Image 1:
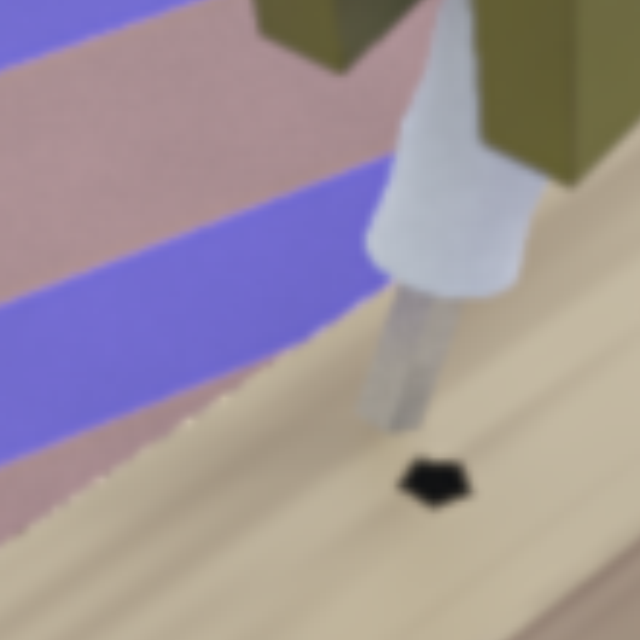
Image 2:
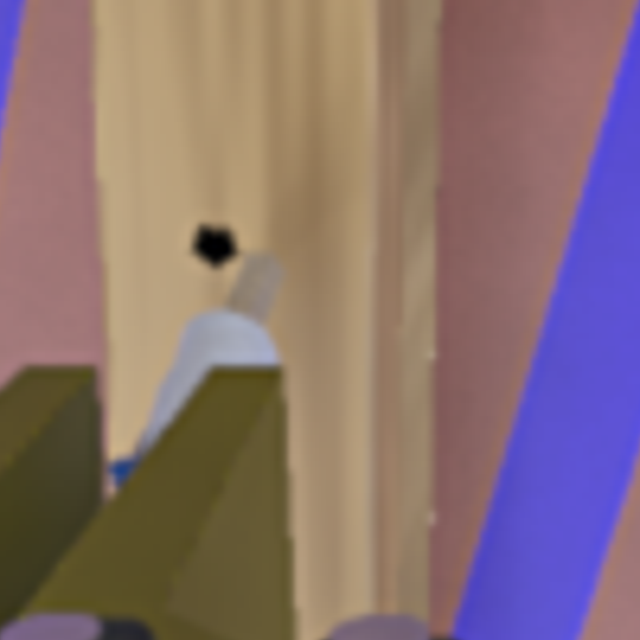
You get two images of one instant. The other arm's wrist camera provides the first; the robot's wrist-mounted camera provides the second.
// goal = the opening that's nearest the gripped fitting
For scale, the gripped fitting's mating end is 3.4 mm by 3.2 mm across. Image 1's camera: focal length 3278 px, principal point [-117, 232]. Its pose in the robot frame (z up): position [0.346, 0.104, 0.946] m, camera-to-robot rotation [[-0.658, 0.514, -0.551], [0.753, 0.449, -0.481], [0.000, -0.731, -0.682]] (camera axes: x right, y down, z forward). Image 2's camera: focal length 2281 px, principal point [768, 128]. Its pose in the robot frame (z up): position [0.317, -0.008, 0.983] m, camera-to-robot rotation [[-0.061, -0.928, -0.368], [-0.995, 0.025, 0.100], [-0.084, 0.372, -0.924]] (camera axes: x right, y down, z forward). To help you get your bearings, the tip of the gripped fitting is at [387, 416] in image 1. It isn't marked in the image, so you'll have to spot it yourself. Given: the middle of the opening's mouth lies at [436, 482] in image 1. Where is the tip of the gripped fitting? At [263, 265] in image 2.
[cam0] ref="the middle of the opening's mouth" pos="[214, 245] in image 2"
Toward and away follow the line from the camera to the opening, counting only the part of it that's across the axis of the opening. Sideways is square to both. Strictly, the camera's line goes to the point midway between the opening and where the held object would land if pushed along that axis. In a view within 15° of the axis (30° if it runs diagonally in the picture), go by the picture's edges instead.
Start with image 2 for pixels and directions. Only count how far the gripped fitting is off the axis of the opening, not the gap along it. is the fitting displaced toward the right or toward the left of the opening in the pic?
toward the right
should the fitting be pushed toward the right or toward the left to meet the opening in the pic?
toward the left
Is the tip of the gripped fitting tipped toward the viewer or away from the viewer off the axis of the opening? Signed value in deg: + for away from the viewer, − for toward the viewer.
-16
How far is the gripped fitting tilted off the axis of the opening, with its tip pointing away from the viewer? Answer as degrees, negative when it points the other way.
-16
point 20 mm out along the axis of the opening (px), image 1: [455, 161]
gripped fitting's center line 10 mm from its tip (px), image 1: [443, 249]
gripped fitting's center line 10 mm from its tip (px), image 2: [228, 354]
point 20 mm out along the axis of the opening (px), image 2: [153, 369]
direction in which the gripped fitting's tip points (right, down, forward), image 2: [0.08, -0.61, 0.79]
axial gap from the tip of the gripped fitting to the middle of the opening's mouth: 1.3 mm
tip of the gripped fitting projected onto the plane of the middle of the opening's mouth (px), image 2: [266, 257]
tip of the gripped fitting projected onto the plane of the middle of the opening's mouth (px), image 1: [386, 436]
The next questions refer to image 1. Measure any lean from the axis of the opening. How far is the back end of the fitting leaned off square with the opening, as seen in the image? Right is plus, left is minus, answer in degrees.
13°
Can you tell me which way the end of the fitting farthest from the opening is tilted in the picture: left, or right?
Right
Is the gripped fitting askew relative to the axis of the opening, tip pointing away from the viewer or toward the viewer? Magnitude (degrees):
9° toward
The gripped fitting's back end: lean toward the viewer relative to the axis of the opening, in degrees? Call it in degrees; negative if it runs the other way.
-9
